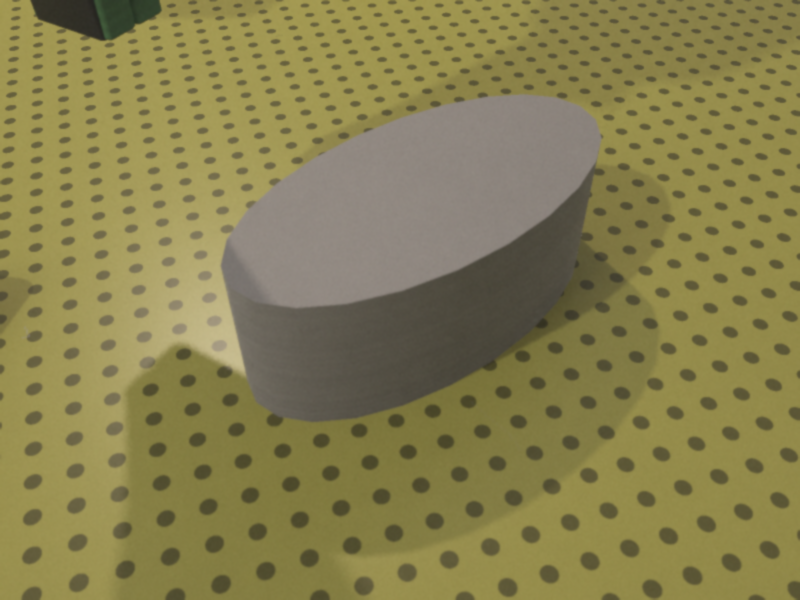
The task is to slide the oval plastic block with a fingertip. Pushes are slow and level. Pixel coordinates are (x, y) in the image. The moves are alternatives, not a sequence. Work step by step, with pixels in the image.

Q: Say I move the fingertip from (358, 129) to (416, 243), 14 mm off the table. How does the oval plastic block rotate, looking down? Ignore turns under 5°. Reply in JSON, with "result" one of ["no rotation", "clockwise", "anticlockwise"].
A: Center of mass: (425, 247)
The line of the push goes through the center of mass.
That leaves almost no lever to turn it.
Answer: {"result": "no rotation"}

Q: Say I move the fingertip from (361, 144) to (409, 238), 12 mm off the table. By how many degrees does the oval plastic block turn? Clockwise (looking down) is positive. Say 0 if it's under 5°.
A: Center of mass: (425, 247)
Looking along the push, its line passes 1 mm right of the center of mass.
That leaves almost no lever to turn it.
Answer: 0
